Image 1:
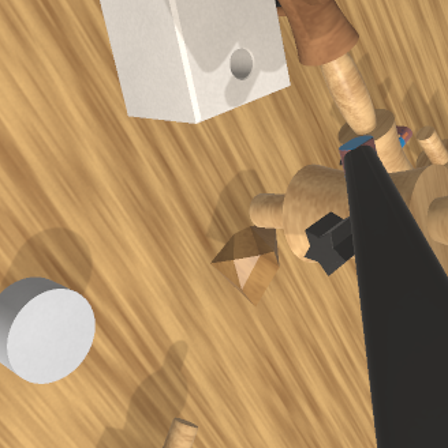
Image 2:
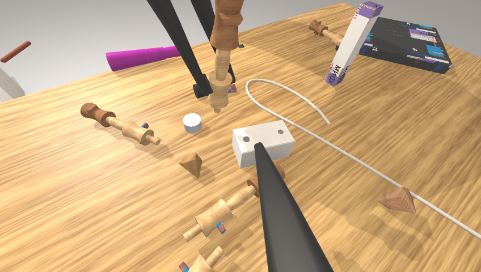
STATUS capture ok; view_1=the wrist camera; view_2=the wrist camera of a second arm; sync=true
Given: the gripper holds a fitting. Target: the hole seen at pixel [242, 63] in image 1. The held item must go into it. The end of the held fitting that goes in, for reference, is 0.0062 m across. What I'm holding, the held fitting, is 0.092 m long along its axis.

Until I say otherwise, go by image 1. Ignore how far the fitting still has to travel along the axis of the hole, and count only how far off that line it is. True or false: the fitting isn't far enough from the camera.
True
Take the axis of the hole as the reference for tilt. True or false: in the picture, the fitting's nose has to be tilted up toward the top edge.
True
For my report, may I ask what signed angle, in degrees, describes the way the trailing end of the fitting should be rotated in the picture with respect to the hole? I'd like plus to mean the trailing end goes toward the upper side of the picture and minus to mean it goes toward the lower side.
-7°
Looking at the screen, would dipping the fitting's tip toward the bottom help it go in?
No
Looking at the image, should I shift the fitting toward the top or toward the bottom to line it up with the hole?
Shift it toward the top of the image.
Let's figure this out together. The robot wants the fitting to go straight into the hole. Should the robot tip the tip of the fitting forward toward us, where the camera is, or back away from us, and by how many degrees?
Back away from us, 5 degrees.
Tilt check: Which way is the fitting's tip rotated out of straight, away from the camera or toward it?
The tip is rotated 5° toward the camera.
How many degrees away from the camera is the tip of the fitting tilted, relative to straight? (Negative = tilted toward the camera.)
-5°
